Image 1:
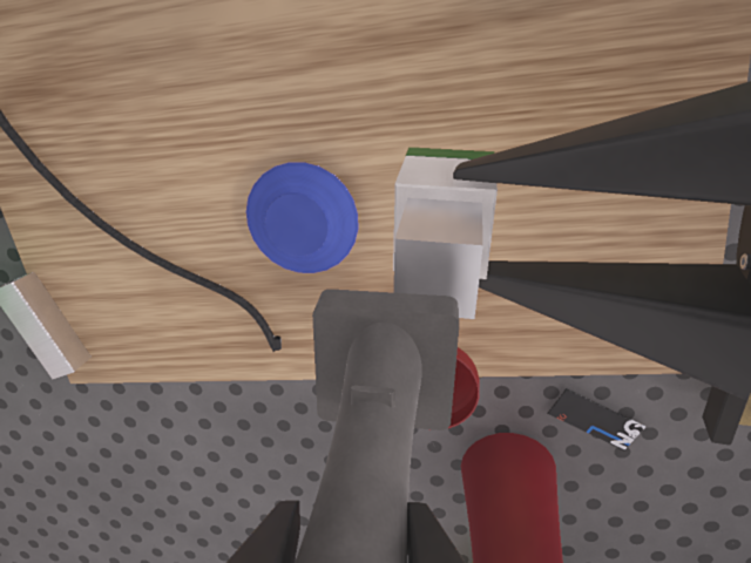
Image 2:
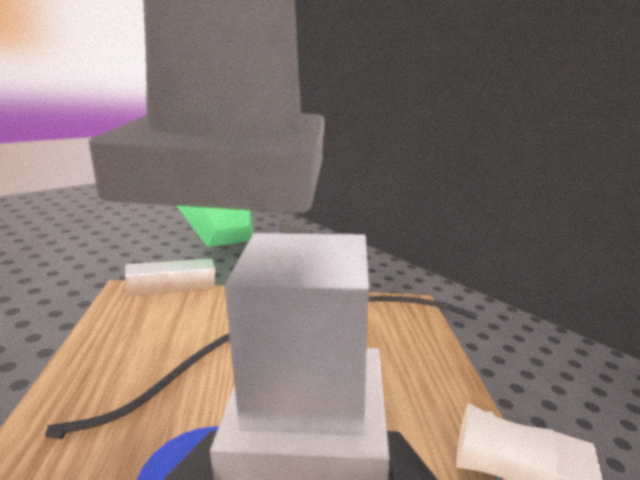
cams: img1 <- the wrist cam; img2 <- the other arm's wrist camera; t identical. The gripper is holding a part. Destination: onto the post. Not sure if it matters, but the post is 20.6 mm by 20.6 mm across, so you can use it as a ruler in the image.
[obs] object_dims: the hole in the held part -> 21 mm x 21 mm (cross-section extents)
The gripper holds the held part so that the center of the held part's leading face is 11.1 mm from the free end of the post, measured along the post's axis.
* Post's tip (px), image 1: (435, 280)
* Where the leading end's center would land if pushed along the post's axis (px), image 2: (232, 233)
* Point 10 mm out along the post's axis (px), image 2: (301, 198)
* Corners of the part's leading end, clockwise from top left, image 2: (91, 201), (171, 148), (322, 157), (309, 215)
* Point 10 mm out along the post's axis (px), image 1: (432, 301)
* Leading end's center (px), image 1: (387, 349)
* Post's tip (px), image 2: (303, 257)

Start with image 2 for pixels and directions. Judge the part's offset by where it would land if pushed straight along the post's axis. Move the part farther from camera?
No

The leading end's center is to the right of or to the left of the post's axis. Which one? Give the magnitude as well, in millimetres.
Left, 11.9 mm

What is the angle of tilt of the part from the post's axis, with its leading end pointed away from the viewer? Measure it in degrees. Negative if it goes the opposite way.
4

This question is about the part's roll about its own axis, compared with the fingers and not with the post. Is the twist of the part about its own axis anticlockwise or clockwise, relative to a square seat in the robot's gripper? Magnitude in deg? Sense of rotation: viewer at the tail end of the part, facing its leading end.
0°
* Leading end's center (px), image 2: (227, 175)
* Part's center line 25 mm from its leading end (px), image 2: (220, 19)

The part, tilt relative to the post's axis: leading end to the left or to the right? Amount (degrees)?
Left, 3°

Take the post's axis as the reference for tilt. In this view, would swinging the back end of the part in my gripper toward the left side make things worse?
No

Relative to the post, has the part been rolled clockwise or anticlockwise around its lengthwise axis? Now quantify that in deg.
0°
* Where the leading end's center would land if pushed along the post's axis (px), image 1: (393, 324)
